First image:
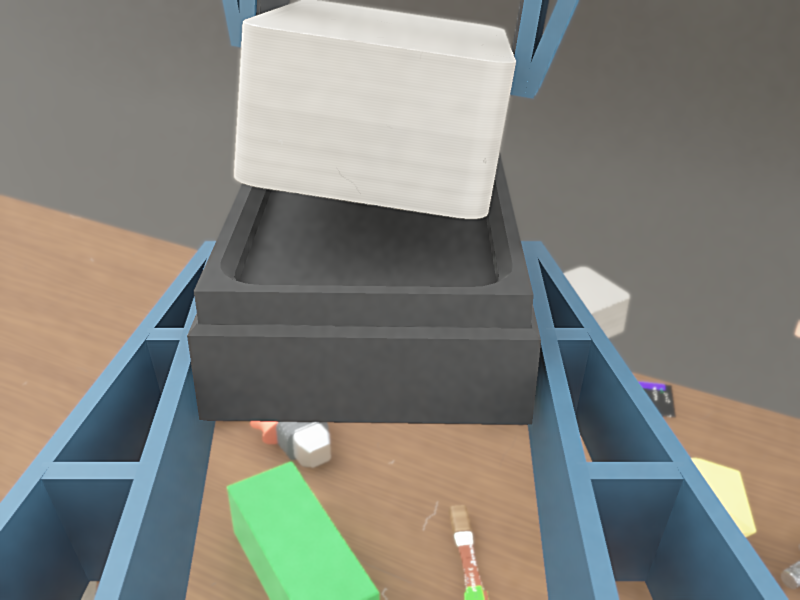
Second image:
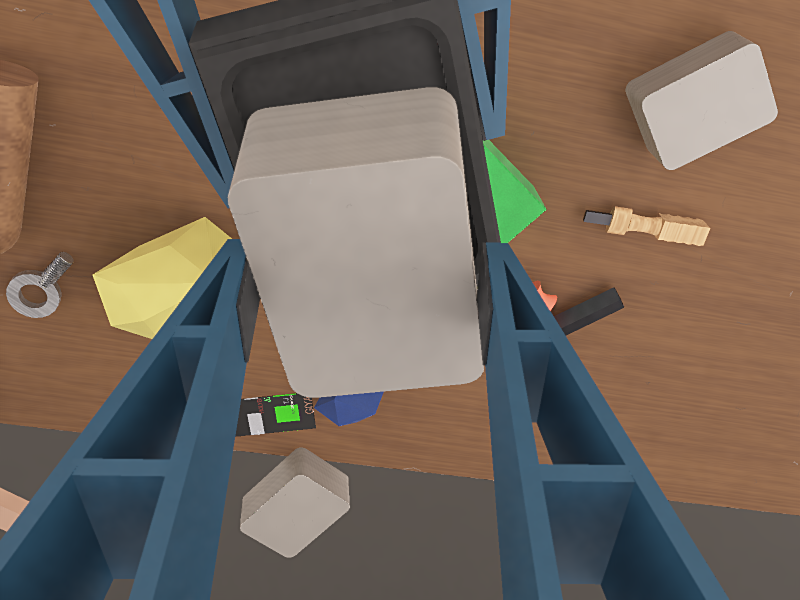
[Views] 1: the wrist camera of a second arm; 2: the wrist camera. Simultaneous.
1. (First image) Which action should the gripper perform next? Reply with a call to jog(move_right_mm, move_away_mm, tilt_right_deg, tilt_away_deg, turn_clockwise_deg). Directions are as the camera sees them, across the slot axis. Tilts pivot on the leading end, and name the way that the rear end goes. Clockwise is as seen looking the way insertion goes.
jog(-0.7, -5.6, -8, -7, -4)
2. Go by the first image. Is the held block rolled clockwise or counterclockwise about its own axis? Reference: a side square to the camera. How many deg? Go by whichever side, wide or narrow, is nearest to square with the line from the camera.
Clockwise, 4°
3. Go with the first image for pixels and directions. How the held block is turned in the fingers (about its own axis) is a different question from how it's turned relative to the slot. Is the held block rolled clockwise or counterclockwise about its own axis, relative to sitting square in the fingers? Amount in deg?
Counterclockwise, 9°
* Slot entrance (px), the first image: (372, 202)
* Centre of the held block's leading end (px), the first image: (376, 159)
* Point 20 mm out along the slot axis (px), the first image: (371, 92)
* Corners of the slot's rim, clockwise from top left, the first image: (278, 145), (478, 147), (502, 281), (227, 277)
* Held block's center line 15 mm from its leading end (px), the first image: (386, 76)
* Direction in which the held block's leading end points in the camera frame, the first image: [-0.13, 0.91, 0.40]
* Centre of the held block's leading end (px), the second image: (370, 217)
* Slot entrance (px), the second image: (364, 180)
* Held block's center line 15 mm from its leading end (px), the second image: (368, 263)
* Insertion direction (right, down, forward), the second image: [-0.09, -0.55, 0.83]
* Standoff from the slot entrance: 6 mm
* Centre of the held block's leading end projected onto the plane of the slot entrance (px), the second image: (368, 204)
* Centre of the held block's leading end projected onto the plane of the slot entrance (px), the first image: (376, 189)
